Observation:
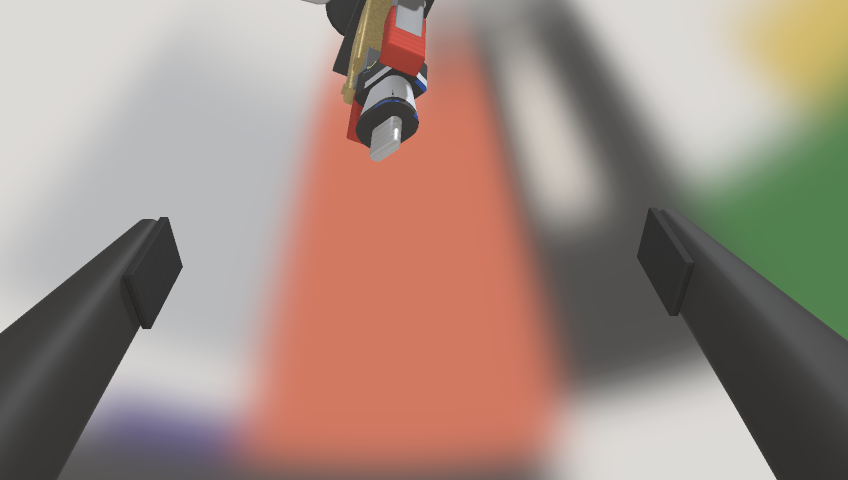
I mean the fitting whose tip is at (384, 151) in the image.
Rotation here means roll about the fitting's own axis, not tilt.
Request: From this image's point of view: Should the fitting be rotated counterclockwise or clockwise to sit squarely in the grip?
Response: Counterclockwise

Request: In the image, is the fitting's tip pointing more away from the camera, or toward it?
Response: Toward
